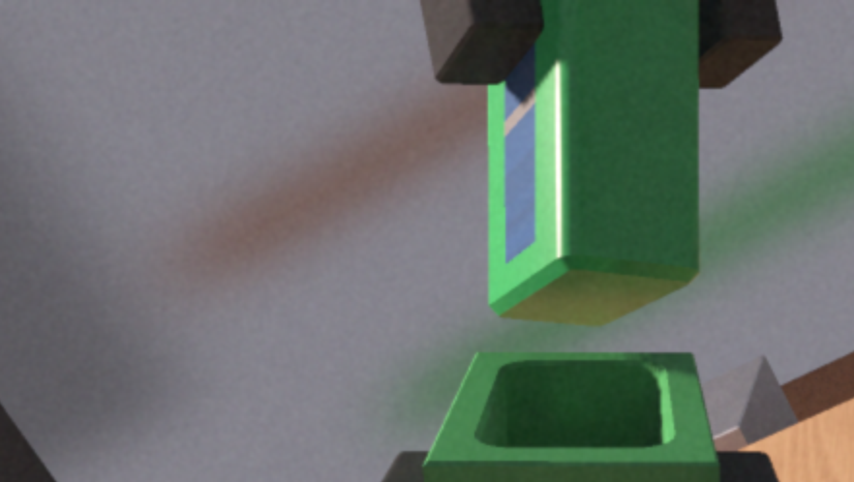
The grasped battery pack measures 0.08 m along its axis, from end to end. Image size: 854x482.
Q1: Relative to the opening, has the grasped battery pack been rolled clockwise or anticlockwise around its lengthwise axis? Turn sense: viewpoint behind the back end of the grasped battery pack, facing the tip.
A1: Anticlockwise

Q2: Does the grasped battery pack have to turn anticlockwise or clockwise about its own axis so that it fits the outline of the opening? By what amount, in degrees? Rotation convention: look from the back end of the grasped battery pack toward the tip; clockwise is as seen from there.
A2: Clockwise, 25°

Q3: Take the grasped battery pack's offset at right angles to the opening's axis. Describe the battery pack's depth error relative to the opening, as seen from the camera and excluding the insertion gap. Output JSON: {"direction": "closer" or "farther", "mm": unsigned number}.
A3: {"direction": "farther", "mm": 13.6}

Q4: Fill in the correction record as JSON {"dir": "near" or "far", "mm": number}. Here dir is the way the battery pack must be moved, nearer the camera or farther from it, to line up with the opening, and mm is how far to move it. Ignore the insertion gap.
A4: {"dir": "near", "mm": 13.6}

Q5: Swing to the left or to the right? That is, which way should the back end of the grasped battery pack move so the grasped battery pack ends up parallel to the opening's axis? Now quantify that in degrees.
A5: 0°

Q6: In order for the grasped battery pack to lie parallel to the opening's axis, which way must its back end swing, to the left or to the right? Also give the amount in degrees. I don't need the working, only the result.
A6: 0°

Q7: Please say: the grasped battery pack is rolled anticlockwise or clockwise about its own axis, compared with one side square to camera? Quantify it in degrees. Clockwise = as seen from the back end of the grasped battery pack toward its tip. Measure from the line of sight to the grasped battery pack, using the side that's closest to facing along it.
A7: Anticlockwise, 24°

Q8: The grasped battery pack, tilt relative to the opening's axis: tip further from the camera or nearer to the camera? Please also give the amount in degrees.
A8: Nearer, 26°

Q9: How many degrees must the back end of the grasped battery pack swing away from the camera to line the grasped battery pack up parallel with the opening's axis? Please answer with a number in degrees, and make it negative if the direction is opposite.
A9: -26
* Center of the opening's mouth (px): [578, 398]
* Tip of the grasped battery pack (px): [587, 301]
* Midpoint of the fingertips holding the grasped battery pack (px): [614, 62]
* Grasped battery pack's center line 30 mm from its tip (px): [586, 64]
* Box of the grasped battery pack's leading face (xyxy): [496, 268, 693, 327]
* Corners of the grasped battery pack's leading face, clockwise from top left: [496, 317], [571, 268], [693, 282], [600, 327]
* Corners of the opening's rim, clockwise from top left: [506, 361], [660, 361], [670, 446], [475, 445]
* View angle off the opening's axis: 72°
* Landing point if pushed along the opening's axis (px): [588, 365]
